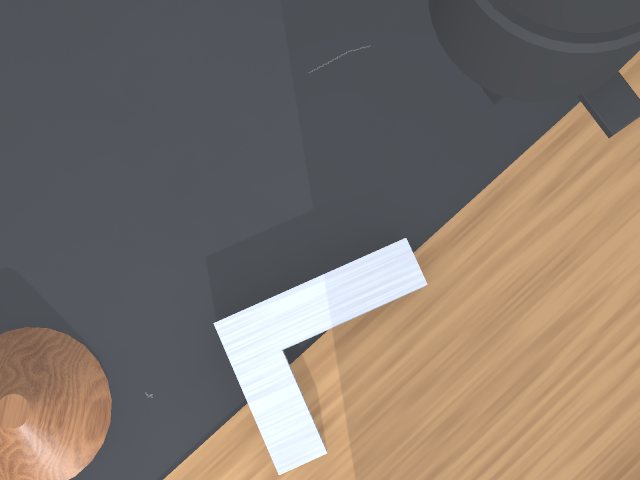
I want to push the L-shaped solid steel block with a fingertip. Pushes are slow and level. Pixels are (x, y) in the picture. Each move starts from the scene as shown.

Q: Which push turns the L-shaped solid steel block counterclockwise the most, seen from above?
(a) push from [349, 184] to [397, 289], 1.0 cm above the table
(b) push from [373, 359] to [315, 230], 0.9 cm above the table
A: (b)

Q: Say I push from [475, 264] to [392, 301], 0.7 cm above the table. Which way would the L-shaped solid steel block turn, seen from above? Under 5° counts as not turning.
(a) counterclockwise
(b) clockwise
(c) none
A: c

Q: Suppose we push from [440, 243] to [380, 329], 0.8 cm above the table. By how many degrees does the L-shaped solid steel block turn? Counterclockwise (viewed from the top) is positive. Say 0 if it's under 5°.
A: -8

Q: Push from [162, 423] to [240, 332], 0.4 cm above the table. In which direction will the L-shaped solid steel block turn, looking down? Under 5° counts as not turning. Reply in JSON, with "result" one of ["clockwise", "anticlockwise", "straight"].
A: {"result": "clockwise"}

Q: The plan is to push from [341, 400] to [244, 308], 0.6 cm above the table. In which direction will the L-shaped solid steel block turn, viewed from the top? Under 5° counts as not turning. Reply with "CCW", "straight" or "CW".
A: CW

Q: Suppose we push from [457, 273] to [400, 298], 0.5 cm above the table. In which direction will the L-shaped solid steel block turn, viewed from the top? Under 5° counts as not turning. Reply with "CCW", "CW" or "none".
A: none

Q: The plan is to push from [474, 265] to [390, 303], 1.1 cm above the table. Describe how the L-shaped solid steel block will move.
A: It slides along with almost no turn.
